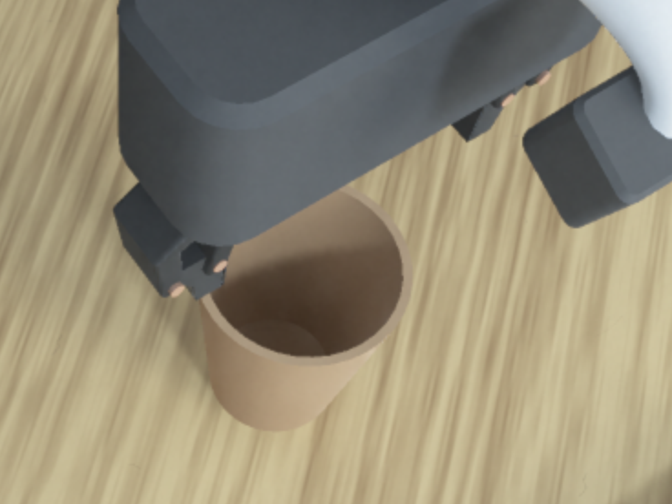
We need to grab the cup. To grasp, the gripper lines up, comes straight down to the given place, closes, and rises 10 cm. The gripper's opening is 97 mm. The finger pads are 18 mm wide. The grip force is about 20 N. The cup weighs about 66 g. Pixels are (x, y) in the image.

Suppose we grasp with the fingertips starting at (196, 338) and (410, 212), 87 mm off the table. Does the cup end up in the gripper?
Yes
